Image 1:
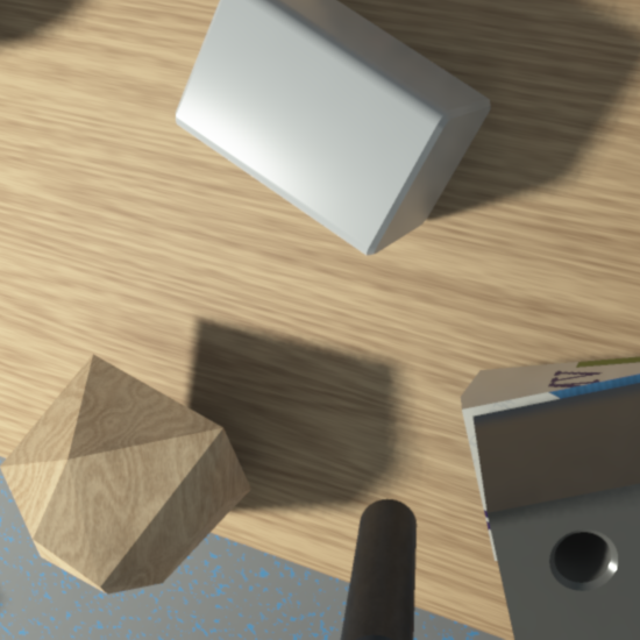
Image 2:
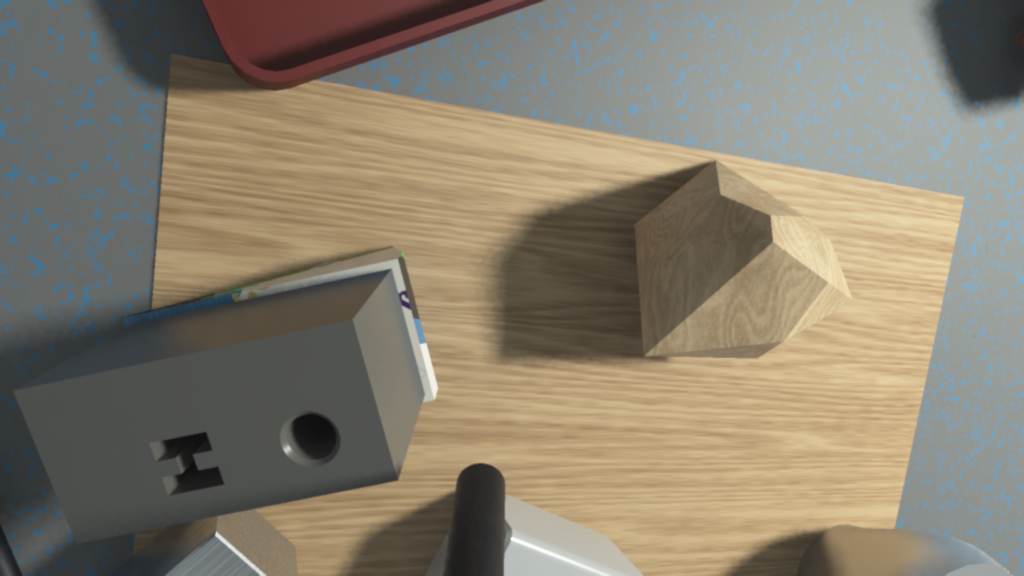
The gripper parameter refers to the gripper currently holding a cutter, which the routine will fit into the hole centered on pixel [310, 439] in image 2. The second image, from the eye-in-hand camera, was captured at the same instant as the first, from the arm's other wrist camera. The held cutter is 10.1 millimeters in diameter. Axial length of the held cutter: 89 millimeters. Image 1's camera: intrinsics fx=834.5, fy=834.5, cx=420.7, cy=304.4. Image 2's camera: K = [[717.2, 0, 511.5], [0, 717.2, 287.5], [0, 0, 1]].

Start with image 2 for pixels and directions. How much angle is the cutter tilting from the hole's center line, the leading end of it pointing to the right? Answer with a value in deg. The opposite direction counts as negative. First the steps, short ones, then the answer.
Leading end at (481, 482)
20 mm back along its center line: (476, 539)
If it were straight, that would be at (476, 539)
The difference has a component of 0.5 px to the right
At about 5.51 px/mm, that's 0.5 / 5.51 = 0.1 mm
Its back end leans asin(0.1 / 20) = 0° that way
Final answer: 0
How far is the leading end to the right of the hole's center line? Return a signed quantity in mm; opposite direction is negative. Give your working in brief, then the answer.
Leading end at (481, 482), hole at (310, 439)
Gap along the axis ≈ 2.1 mm
Pushed straight in, it lands at (481, 477)
Its miss has a component of 174.6 px to the right
Scale that way ≈ 4.81 px/mm
Offset = 174.6 / 4.81 = 36.3 mm
Final answer: 36.3
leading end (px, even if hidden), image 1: (388, 522)
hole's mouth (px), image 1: (583, 560)
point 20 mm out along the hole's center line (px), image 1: (606, 628)
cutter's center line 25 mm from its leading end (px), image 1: (380, 605)
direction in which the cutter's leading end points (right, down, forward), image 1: [0.01, -0.24, 0.97]
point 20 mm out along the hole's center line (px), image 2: (279, 489)
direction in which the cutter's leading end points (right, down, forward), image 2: [0.00, -0.25, 0.97]
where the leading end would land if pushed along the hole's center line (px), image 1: (389, 516)
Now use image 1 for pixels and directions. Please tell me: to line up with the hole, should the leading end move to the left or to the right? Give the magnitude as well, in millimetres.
right, 33.8 mm
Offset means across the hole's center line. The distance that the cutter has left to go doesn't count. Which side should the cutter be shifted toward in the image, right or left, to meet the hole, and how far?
Right, 33.8 mm
